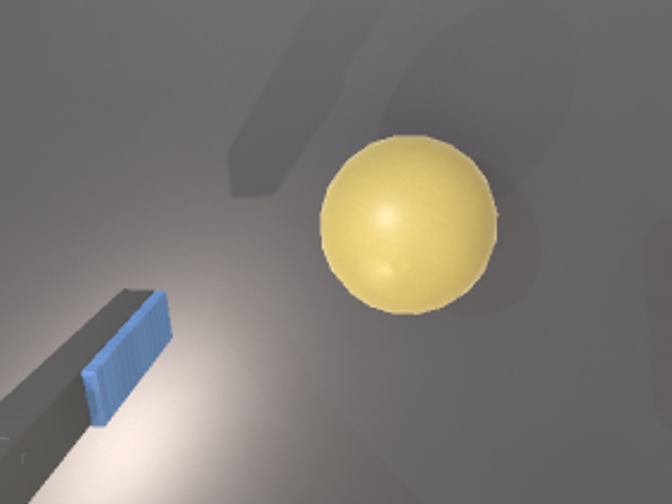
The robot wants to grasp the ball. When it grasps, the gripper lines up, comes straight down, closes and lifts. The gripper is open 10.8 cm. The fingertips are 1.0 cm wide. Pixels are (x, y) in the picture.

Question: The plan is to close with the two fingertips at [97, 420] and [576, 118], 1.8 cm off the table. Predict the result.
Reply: It's held firmly, and lifts cleanly.
